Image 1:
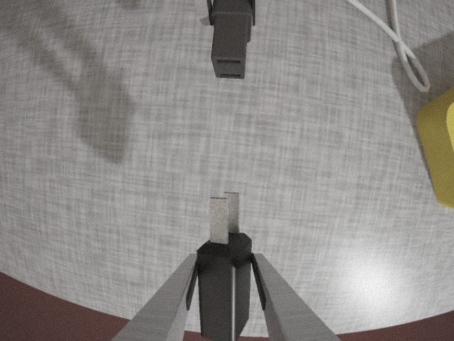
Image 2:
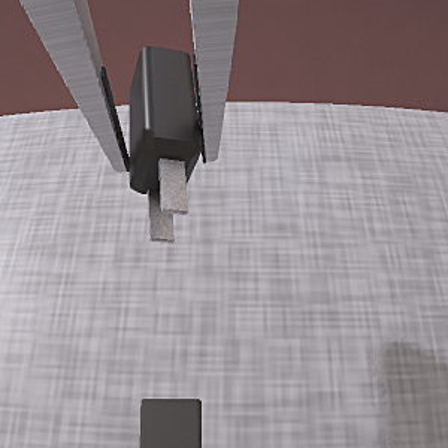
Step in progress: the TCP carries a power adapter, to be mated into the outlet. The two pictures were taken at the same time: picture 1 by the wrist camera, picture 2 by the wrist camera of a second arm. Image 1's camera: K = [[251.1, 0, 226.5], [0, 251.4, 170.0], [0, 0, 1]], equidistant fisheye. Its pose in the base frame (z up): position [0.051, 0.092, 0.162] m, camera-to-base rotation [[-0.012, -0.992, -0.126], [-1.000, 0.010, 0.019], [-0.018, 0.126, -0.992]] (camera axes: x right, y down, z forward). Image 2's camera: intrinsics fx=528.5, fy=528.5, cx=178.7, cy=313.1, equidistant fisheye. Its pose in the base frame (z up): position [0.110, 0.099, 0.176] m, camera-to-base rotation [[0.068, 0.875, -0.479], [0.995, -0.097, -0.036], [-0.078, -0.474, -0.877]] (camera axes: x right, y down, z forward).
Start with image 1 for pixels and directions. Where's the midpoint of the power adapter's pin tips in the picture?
[225, 194]
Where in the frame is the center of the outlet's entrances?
[229, 69]
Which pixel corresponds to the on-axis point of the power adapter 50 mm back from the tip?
[225, 311]
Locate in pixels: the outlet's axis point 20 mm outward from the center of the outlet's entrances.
[224, 123]
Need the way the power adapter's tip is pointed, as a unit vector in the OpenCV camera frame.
[0.00, -1.00, -0.06]
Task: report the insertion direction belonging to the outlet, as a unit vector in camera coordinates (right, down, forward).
[0.08, -1.00, 0.00]
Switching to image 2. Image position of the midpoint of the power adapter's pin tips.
[168, 227]
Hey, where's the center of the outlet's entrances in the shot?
[173, 407]
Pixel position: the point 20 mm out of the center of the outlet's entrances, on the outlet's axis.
[174, 316]
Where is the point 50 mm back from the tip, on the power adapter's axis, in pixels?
[159, 92]
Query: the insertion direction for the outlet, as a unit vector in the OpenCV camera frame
[-0.01, 0.93, -0.36]
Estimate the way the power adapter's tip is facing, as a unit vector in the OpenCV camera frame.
[0.06, 0.91, -0.42]
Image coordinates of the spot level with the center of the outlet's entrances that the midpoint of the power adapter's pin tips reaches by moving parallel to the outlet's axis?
[165, 411]
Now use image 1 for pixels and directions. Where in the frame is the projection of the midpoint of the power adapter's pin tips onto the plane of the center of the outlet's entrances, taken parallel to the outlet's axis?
[234, 74]
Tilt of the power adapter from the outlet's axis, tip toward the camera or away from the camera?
Toward
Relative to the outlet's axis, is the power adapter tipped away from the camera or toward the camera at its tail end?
Away
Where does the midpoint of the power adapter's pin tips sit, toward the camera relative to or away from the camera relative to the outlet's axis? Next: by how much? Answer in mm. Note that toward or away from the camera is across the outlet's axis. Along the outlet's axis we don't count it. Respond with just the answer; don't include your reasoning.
Away, 5 mm
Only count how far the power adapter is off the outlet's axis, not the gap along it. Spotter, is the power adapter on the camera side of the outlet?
No
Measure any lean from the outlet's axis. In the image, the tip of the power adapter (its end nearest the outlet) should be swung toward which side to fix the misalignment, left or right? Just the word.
right
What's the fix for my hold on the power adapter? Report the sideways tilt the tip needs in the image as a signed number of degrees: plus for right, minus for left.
4°
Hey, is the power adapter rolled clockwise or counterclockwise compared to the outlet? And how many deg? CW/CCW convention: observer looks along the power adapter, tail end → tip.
Counterclockwise, 18°
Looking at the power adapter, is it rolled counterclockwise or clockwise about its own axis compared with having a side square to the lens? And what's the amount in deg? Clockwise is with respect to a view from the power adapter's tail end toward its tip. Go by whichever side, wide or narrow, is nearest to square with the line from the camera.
Counterclockwise, 21°
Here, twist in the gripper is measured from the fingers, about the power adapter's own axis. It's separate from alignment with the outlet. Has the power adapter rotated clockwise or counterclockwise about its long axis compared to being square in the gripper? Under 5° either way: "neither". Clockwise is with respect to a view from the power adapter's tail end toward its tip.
Counterclockwise
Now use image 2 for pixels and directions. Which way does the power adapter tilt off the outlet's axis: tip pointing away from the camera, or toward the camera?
Toward
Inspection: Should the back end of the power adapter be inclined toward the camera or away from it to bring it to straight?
The back end should be inclined 4° toward the camera.
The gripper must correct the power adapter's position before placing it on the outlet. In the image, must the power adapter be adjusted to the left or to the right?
To the right
